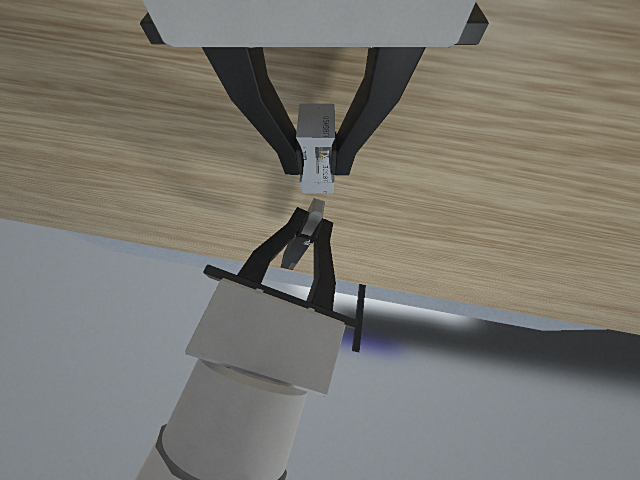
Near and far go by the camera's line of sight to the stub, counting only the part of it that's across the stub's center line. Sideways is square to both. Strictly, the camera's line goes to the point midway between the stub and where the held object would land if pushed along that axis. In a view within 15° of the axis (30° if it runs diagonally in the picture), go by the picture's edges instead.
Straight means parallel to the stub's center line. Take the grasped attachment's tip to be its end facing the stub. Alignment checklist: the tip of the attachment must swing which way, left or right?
left
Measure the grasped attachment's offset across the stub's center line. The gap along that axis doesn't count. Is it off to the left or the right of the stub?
left
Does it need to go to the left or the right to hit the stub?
right
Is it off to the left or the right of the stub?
left
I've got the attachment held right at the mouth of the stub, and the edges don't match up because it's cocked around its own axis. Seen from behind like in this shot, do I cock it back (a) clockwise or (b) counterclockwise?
a
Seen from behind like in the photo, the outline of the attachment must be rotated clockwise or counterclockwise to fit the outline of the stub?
clockwise
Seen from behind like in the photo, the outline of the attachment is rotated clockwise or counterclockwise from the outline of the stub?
counterclockwise
